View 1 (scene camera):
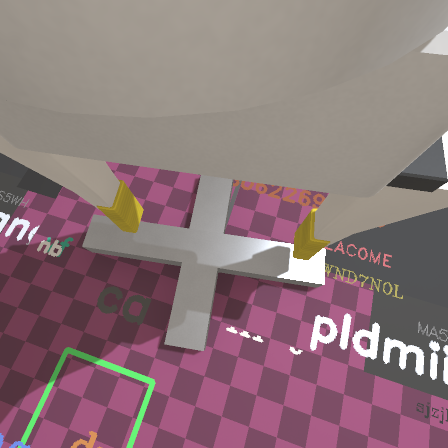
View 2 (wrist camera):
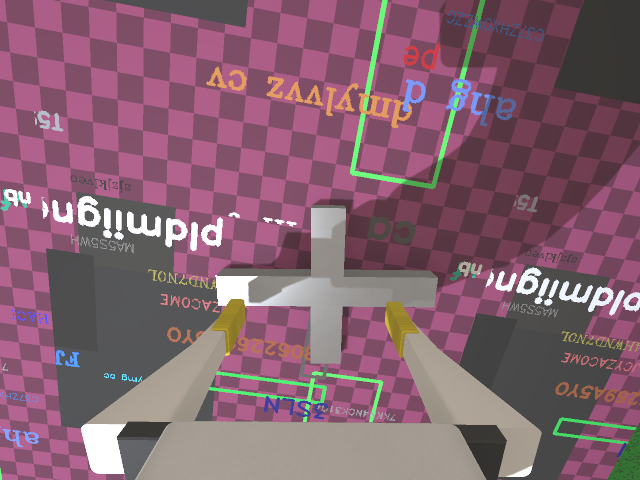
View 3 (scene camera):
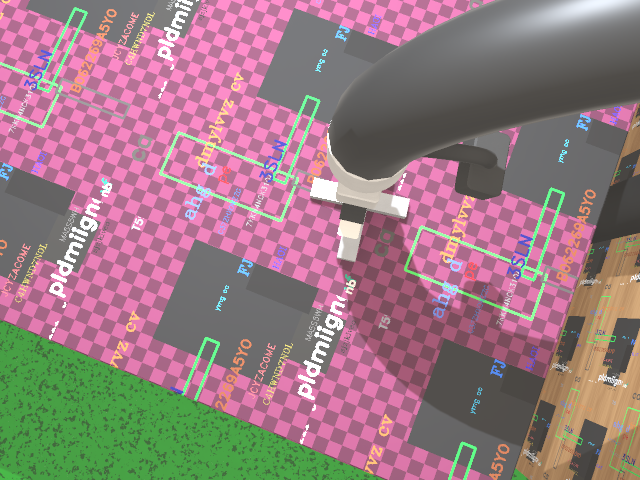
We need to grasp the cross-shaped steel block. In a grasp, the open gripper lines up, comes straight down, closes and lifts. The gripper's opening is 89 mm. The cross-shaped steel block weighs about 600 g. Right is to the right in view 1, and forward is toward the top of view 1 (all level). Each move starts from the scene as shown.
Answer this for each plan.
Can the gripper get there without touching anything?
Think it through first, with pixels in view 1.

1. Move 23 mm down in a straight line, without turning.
Path of the gripper's tip: (215, 232) to (216, 243)
Height above the table: 31 mm to 8 mm
After 17 mm, a finger hits the cross-shaped steel block at (144, 241).
Answer: No.

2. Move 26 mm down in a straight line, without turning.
Path of the gripper's tip: (215, 232) to (217, 245)
Height above the table: 31 mm to 5 mm
After 18 mm, a finger hits the cross-shaped steel block at (144, 241).
Answer: No.
